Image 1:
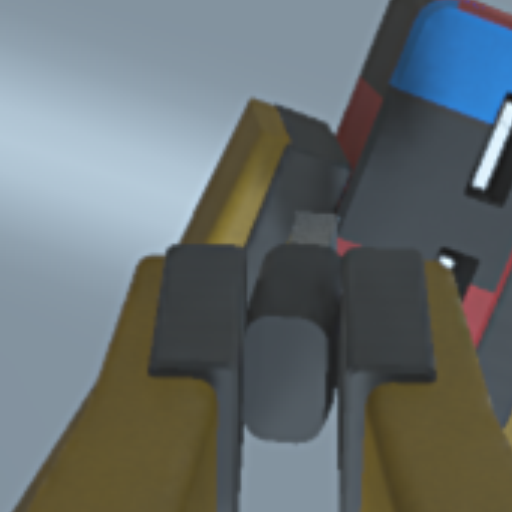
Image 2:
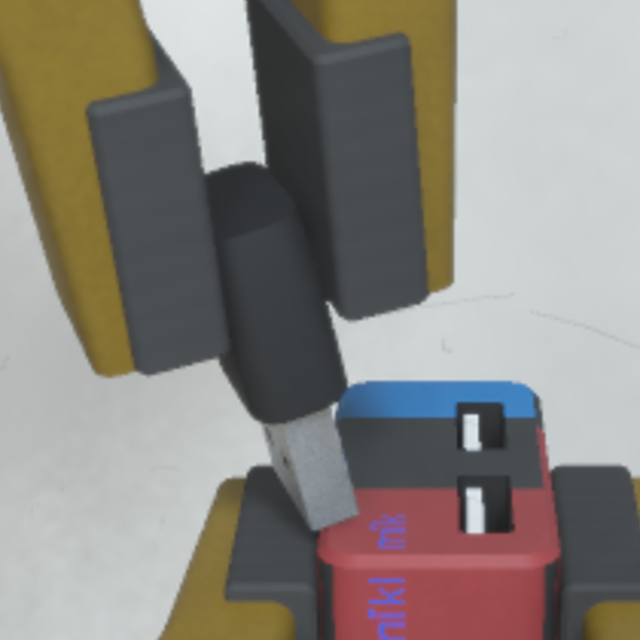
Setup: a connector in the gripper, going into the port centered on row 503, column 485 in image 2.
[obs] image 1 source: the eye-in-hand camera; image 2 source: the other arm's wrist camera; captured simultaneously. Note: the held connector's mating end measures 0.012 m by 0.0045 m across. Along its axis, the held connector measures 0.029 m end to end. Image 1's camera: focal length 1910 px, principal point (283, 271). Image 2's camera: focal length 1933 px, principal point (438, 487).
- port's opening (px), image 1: (439, 303)
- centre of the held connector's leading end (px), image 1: (315, 264)
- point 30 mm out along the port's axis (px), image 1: (505, 393)
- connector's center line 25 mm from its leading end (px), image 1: (289, 361)
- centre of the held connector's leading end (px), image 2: (315, 491)
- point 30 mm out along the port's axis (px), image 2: (488, 174)
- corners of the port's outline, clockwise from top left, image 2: (457, 475), (510, 475), (514, 532), (458, 532)
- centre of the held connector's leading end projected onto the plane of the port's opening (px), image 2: (316, 504)
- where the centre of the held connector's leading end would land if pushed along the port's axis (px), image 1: (313, 261)
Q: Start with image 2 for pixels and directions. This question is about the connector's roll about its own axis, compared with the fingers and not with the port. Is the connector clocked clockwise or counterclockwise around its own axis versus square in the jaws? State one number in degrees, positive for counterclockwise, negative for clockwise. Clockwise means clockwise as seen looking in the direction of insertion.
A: -1
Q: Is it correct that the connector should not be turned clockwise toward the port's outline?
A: No
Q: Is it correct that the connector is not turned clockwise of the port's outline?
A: Yes
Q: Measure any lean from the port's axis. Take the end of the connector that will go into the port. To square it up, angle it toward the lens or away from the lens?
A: Toward the lens
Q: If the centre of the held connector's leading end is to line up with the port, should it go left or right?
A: right
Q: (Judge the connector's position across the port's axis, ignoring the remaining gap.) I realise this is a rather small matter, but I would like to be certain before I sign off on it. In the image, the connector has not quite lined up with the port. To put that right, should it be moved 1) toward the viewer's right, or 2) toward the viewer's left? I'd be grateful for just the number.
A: 1
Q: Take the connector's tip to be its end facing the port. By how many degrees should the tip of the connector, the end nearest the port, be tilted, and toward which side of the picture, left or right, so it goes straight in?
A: 11° to the left
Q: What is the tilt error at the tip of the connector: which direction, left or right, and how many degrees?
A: Right, 11°
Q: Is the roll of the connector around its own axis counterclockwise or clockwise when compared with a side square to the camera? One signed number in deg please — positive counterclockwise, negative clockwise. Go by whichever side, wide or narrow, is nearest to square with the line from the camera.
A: +9
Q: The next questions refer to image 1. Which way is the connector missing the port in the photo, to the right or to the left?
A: It's missing it to the left.
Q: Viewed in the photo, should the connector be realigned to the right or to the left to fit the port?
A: Right
